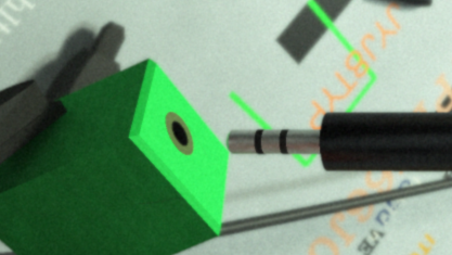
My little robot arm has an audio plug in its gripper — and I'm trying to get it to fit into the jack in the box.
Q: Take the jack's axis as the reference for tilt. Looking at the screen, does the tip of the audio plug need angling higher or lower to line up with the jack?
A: Lower
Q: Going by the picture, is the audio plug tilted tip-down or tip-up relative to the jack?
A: tip-up
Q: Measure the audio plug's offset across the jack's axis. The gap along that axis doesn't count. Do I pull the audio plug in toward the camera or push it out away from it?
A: Push it out away from the camera, 11.4 mm.
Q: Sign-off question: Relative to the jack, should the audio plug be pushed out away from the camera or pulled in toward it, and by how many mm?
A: Out away from the camera, 11.4 mm
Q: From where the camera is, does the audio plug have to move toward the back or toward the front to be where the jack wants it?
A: back
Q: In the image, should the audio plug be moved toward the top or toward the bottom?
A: Top
